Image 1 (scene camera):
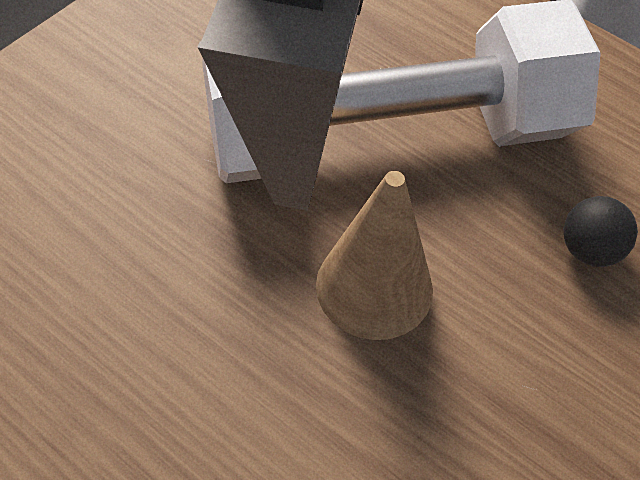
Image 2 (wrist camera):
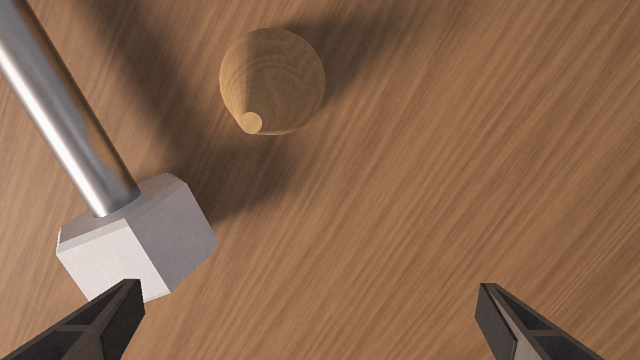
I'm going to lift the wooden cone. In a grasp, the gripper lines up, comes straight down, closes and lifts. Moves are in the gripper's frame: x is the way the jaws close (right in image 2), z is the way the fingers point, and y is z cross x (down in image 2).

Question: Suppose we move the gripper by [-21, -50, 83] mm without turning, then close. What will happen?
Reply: The fingers miss it, and close on air.
